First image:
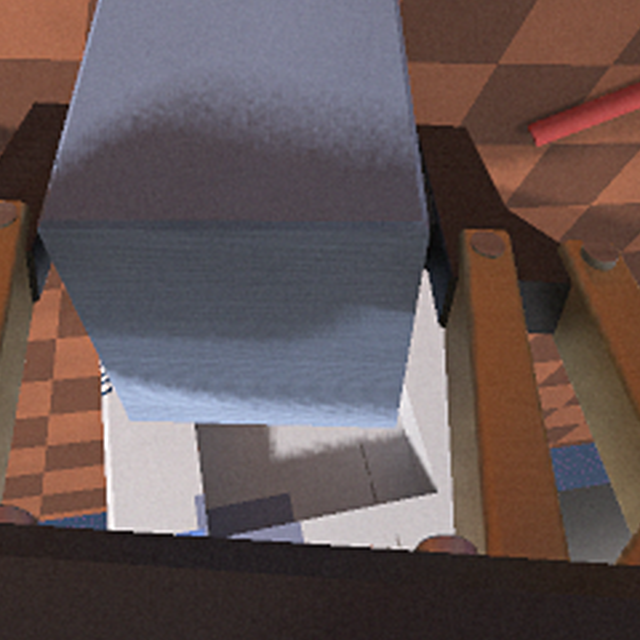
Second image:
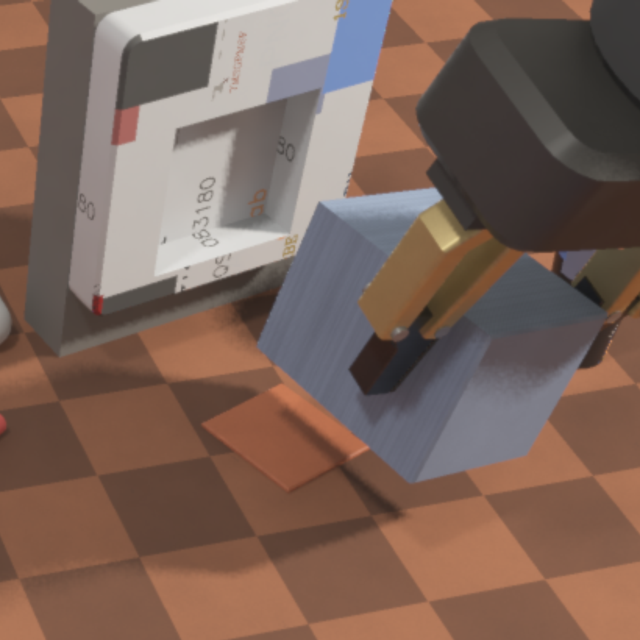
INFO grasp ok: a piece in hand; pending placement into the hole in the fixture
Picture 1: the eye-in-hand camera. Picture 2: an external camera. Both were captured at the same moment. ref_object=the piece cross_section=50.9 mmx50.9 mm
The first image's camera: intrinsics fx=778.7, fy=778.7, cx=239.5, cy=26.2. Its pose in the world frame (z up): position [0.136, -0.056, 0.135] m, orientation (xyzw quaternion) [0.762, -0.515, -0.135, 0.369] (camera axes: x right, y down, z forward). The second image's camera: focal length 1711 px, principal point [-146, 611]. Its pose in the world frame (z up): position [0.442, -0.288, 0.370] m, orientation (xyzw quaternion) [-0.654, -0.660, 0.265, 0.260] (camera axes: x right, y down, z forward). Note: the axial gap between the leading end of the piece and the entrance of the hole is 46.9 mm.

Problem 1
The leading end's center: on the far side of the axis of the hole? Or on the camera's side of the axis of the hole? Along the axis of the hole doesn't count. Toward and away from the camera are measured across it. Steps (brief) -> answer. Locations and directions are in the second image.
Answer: The second image: leading end at [344, 266], hole at [235, 184]
The first image: leading end at [265, 300], hole at [299, 394]
Let g be the gap along the axis, d the offset away from the second image's camera, and s the offset downward in the second image
s ≈ -2.3 mm
In the second image it looks 41.8 mm out along the axis: 0.76 g + 0.65 d = 41.8
In the first image it looks -9.6 mm across the axis (right is positive): -0.92 d + 0.4 s = -9.6
Solving: g = 46.9 mm, d = 9.4 mm
So: Far side

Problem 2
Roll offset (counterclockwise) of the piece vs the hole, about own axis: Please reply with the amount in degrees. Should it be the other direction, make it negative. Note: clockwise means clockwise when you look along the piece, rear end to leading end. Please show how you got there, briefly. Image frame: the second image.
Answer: Across its leading end, its midline runs from [313, 332] to [376, 195]
Matched to the hole, that would run from [326, 329] to [362, 198]
So it's rolled about 13° clockwise
So: -13

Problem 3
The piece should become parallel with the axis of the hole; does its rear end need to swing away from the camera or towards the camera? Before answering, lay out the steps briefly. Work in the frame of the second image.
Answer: If it were straight, the piece would be seen about 54° from end-on
It's seen about 58° from end-on
Its rear end leans 58 - 54 = 4° away from the camera, so its leading end points towards the camera
So: Towards
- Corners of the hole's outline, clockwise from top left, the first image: [180, 311], [371, 278], [438, 492], [209, 540]
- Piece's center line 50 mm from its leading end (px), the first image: [248, 162]
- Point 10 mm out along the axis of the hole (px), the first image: [300, 380]
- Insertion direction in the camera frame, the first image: [0.01, 0.70, 0.71]
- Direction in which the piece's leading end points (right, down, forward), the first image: [0.08, 0.71, 0.70]
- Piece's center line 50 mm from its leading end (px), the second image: [457, 357]
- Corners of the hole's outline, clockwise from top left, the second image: [175, 128], [321, 87], [289, 234], [153, 276]
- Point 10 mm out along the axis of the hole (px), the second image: [254, 199]
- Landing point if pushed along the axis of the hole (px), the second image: [255, 190]
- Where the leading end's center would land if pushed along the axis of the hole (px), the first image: [263, 381]
